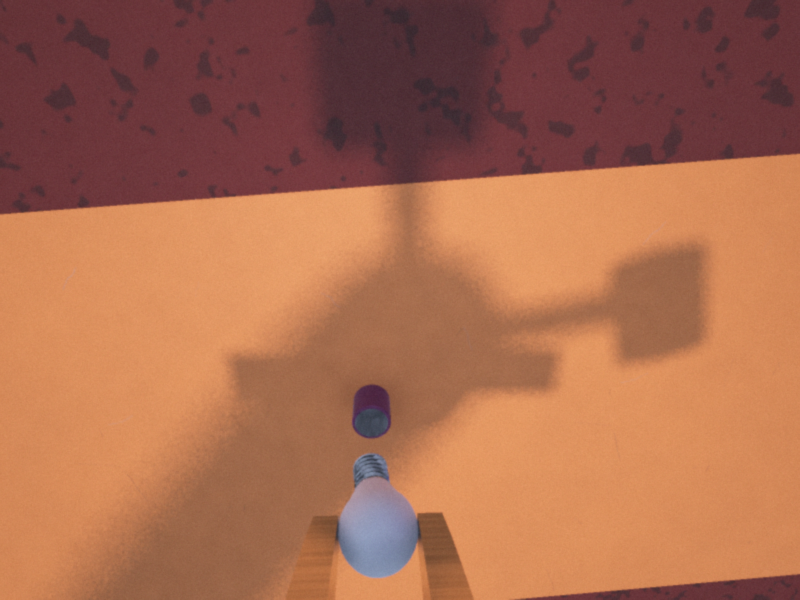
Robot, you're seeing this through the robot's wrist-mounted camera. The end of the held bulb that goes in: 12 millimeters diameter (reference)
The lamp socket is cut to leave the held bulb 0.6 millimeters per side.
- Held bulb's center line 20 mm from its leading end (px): [376, 512]

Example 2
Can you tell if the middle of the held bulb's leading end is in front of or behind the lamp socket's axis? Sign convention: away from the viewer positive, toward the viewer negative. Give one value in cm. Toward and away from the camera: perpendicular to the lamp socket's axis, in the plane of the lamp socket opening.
0.06
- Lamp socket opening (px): [371, 422]
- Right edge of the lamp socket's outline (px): [387, 422]

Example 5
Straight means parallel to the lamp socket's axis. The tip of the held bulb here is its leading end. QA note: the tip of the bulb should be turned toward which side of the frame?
Right
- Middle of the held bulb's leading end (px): [369, 465]
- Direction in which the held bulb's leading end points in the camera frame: [-0.14, -0.33, 0.93]
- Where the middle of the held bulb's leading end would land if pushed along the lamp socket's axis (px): [370, 424]
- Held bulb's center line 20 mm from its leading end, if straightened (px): [369, 513]

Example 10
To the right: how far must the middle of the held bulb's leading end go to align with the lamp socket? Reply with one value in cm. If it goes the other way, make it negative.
0.05
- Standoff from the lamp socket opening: 2.34 cm
